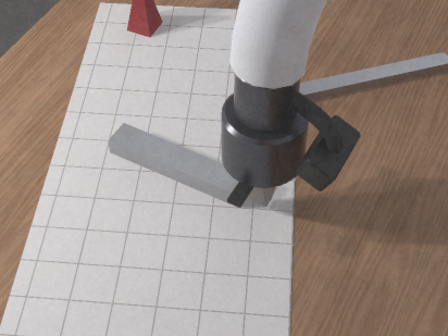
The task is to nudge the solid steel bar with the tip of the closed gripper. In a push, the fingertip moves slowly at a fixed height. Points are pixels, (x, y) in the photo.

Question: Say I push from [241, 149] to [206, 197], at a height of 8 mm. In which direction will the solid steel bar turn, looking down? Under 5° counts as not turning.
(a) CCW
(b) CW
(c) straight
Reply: b
